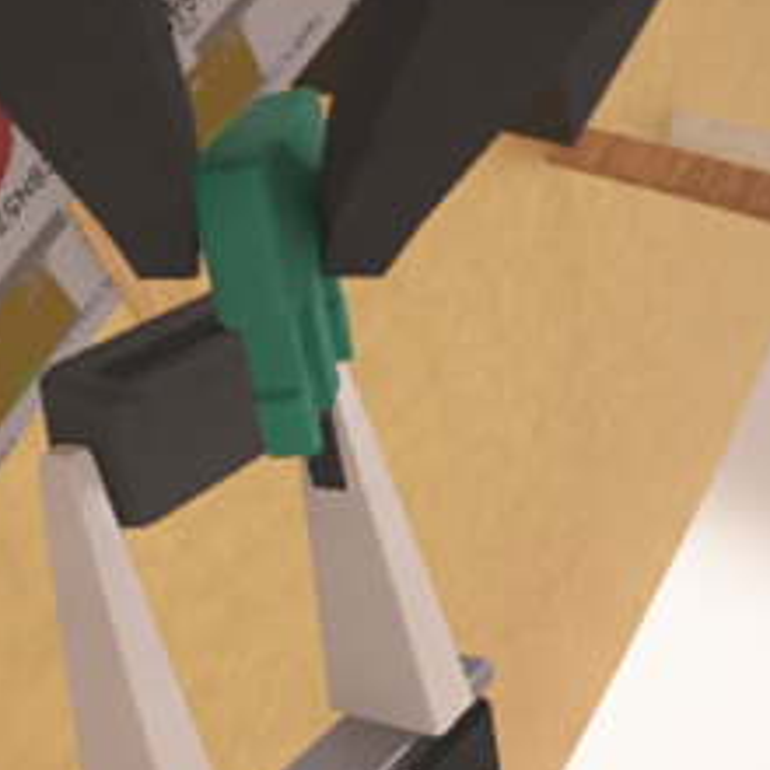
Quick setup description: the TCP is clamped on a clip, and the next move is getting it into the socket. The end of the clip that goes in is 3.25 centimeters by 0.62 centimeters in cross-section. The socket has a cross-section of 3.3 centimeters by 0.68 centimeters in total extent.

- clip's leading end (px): x=314, y=401
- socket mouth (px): x=182, y=339
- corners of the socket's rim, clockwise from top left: x=89, y=372, x=235, y=302, x=267, y=309, x=121, y=382
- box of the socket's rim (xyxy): [89, 302, 267, 382]
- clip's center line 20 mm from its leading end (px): x=285, y=257
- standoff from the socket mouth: 0.11 cm
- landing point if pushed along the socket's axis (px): x=315, y=408
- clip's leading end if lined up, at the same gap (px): x=181, y=332

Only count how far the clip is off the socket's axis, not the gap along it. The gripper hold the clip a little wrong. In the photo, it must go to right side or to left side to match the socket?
Left side

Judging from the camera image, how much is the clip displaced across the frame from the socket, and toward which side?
17.8 mm toward the right

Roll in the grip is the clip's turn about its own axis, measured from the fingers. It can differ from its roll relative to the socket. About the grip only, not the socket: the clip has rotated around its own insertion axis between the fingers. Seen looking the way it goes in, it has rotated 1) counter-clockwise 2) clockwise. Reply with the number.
2

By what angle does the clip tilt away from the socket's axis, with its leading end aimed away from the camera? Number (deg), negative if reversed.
0

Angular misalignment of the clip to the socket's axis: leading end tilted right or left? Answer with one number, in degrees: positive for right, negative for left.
8

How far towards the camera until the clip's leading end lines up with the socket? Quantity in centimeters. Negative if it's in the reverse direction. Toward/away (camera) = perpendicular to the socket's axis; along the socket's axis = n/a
-2.86

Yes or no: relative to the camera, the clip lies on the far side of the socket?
No

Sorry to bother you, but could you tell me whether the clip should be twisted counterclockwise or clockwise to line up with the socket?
Clockwise

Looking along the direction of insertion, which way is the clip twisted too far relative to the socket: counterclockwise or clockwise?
counterclockwise
